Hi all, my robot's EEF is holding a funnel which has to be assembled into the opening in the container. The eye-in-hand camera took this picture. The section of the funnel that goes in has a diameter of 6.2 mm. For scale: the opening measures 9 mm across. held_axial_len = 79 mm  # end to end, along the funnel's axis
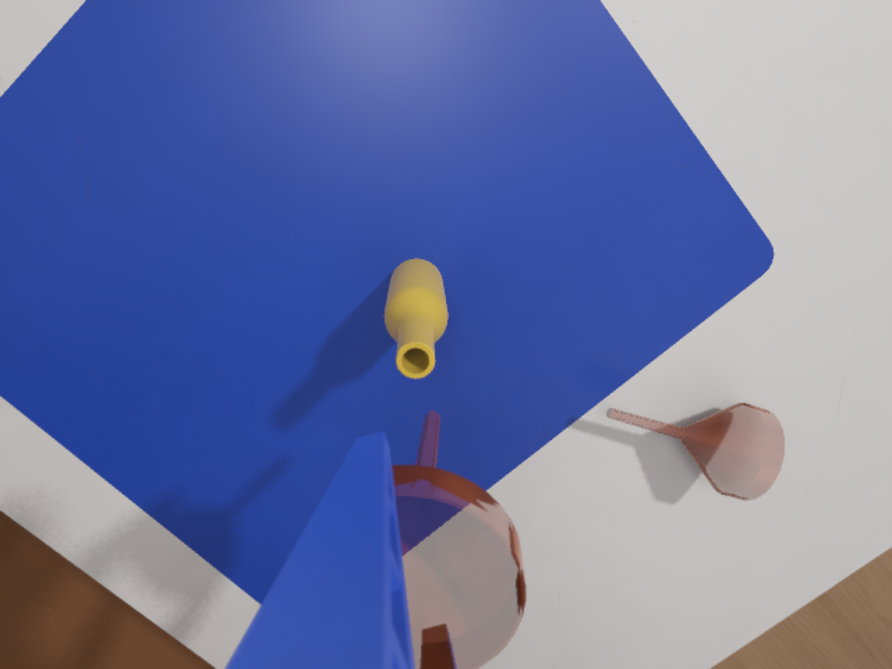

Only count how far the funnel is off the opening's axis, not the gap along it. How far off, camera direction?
16.3 mm too far from the camera.
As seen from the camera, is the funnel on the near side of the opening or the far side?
far
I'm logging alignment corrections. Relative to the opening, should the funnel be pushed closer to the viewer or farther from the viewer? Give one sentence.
It should be pushed closer to the viewer.
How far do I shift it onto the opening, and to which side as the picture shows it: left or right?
5.1 mm to the left
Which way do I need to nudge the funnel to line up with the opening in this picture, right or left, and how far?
Left, 5.1 mm
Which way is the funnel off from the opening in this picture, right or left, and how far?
Right, 5.1 mm
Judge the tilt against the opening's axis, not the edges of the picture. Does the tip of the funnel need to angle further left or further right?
Further left
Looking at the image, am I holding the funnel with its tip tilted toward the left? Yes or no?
No
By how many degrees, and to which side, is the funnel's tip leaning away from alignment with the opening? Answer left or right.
5 degrees, right
